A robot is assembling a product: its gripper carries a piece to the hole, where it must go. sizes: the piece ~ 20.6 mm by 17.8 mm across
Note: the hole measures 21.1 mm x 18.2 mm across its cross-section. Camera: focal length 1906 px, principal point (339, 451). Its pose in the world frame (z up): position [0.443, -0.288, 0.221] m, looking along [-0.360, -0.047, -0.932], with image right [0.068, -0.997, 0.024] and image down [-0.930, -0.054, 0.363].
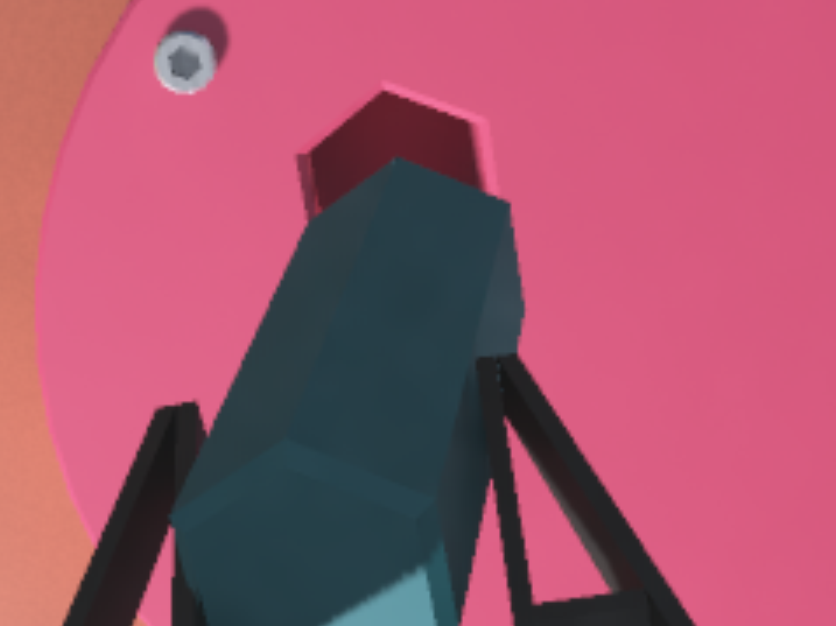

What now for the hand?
Tilt the piece's rear end 11 degrees right and 9 degrees toward the top of the picture, pivoting on its tip. Shift the piece 0.002 m toward the bottom of the picture. Then slide it straight in.

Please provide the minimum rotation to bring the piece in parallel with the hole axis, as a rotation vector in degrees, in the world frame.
[11, 10, 0]

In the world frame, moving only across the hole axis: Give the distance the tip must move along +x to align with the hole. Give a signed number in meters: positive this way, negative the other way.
-0.002

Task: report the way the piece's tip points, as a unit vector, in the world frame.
[0.17, -0.19, -0.97]
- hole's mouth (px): (400, 190)
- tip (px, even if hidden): (418, 260)
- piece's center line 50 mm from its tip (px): (313, 576)
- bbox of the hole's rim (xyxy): [307, 95, 491, 282]
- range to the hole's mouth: 20.1 cm
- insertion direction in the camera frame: [-0.02, -0.36, 0.93]
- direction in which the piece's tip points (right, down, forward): [0.17, -0.50, 0.85]

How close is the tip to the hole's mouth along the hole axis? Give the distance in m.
Can't tell exactly when looking along the axis: probably 0.026 to 0.047 m. A side view would help.
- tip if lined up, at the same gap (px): (420, 278)
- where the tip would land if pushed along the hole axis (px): (398, 175)
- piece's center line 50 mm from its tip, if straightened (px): (467, 472)
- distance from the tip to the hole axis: 0.002 m
